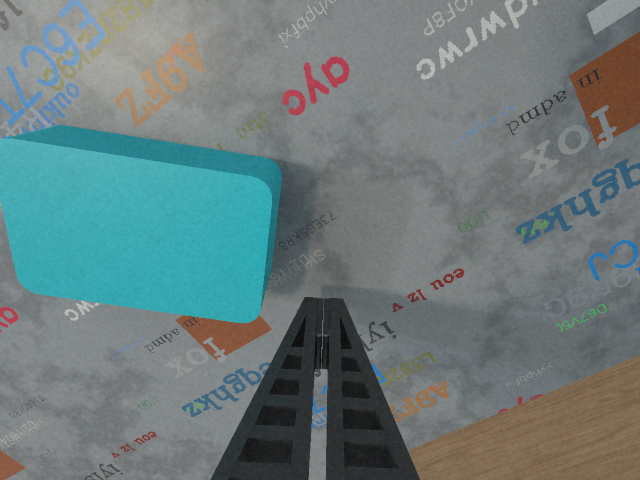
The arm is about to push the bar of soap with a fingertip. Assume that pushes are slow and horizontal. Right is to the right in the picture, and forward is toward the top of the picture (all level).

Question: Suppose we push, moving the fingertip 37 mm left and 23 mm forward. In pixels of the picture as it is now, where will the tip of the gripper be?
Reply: (216, 258)

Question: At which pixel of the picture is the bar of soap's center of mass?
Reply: (153, 225)

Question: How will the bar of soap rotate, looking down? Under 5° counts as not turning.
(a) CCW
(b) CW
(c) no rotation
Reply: c

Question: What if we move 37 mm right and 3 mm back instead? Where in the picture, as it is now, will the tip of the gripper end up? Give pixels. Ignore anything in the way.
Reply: (425, 321)

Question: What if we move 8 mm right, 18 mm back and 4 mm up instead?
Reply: (344, 359)

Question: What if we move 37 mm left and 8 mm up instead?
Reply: (217, 326)

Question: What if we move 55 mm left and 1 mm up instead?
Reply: (174, 312)

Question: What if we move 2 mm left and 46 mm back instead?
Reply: (317, 404)
